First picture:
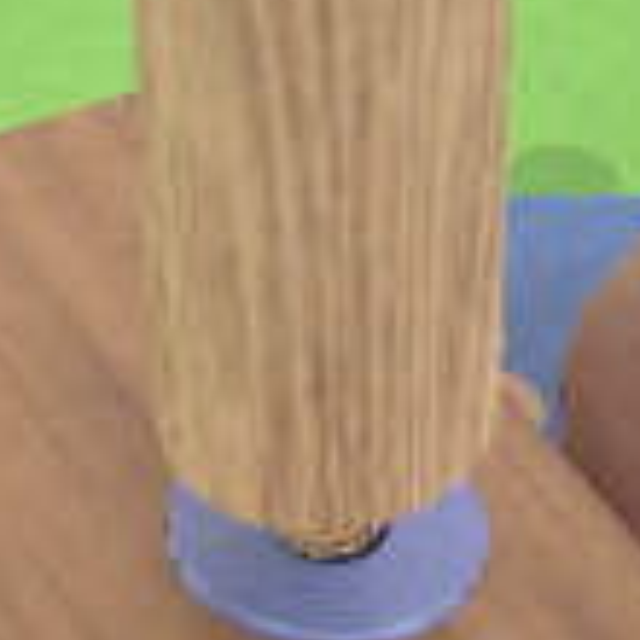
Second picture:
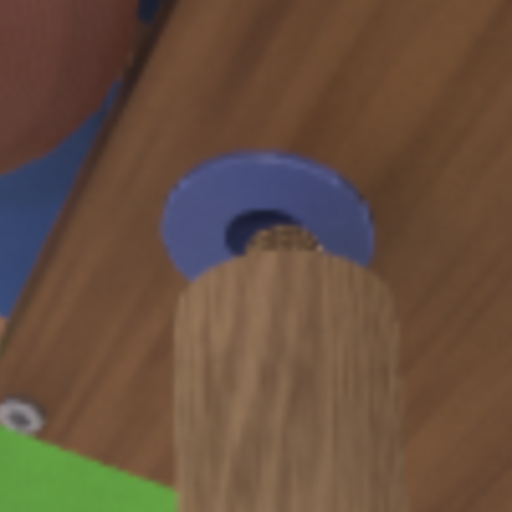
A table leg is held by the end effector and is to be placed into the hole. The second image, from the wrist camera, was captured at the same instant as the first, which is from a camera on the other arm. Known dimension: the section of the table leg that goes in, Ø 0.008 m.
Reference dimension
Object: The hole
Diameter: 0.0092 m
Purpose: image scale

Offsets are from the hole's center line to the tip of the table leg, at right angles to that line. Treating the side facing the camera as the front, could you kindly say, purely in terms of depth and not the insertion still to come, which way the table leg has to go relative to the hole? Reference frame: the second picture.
Toward the back
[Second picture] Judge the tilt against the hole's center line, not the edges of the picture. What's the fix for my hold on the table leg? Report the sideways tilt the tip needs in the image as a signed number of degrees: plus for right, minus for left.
7°
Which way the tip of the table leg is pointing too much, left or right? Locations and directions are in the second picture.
It points too much to the left.
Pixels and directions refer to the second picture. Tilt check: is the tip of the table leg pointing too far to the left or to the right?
left
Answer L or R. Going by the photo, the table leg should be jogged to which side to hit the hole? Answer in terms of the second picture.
L
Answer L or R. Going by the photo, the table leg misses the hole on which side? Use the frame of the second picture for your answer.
R
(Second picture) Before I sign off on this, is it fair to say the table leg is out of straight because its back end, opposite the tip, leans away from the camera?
Yes
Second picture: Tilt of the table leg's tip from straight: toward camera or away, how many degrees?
Toward, 4°
